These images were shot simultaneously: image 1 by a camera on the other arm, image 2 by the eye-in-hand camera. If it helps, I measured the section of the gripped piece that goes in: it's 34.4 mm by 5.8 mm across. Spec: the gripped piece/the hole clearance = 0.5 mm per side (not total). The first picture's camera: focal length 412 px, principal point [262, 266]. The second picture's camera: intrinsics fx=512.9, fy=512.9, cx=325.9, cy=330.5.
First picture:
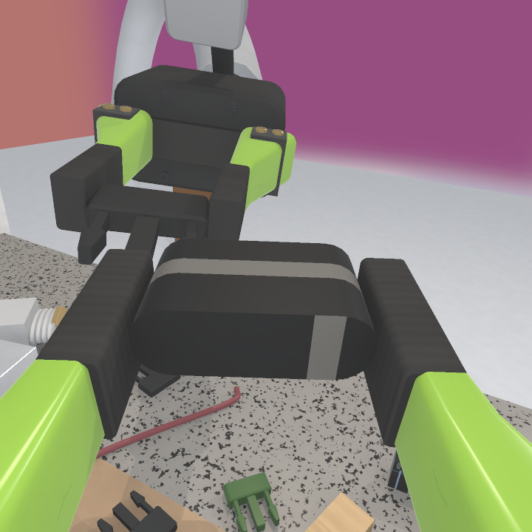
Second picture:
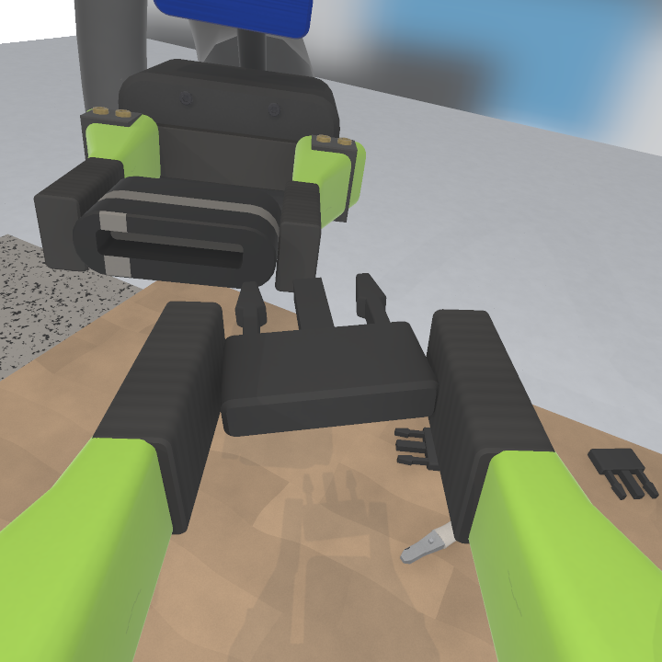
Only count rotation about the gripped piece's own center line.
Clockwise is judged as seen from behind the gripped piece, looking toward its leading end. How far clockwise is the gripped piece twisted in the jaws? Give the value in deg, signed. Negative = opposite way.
-2
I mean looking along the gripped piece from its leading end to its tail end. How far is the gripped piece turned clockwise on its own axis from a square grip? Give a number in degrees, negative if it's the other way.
2
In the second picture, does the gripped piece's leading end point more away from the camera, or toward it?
away
